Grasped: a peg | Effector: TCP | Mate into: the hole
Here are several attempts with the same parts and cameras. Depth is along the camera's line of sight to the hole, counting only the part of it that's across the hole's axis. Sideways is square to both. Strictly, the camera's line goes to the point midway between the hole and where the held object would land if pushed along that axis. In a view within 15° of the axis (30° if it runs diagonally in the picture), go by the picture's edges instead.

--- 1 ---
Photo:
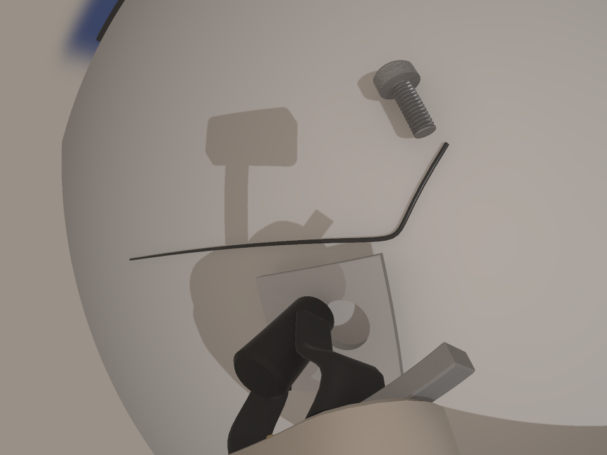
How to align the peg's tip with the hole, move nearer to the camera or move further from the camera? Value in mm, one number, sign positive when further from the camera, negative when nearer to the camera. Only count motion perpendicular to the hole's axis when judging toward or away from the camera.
-6.9
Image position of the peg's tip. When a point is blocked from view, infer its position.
(313, 315)

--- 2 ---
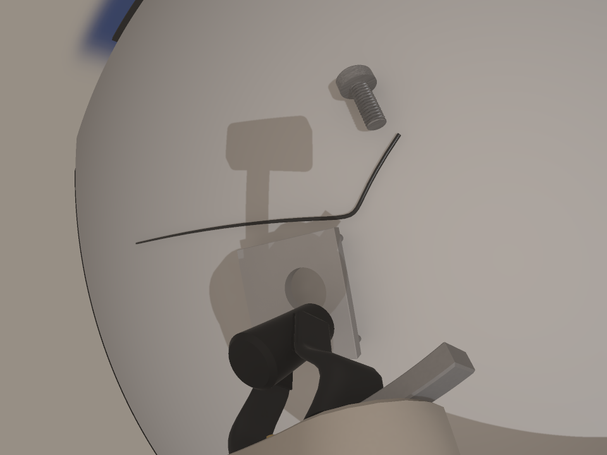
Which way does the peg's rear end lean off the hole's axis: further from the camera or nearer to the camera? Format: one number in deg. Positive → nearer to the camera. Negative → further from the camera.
1
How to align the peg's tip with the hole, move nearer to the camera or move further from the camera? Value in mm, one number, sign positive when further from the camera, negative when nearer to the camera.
4.6
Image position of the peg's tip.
(314, 324)

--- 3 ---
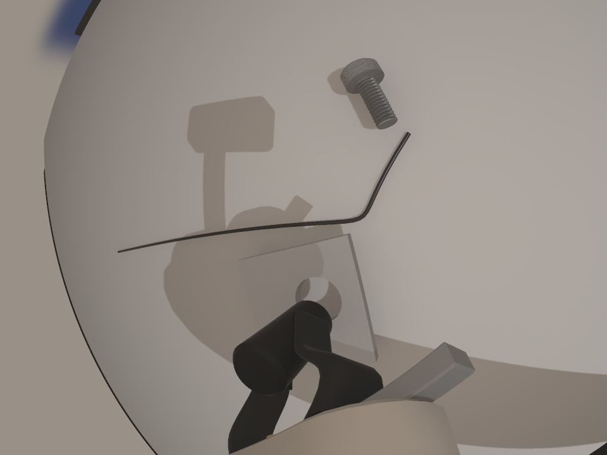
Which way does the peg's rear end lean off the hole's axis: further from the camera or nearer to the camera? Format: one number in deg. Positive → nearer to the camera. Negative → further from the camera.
0
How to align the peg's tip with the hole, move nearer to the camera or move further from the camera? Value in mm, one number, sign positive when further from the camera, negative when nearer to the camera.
-3.4
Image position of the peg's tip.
(311, 320)

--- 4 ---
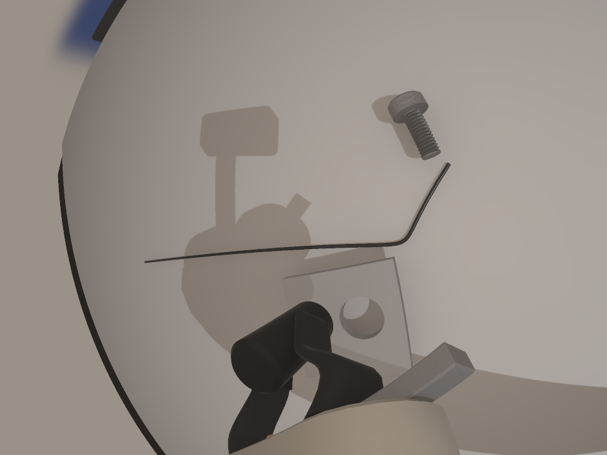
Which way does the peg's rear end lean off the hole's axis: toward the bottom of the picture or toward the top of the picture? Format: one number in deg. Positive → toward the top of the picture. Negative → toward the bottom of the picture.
0
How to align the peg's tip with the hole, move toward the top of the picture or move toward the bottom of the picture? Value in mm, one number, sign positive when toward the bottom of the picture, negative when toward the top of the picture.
6.3
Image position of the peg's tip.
(313, 321)

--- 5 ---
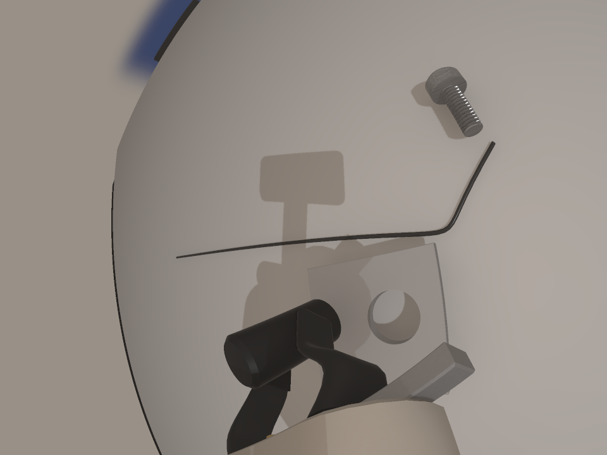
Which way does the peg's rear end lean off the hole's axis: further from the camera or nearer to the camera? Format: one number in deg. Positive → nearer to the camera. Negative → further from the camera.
-12
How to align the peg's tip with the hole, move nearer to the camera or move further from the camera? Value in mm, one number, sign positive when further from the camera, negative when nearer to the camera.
-27.8
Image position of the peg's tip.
(324, 320)
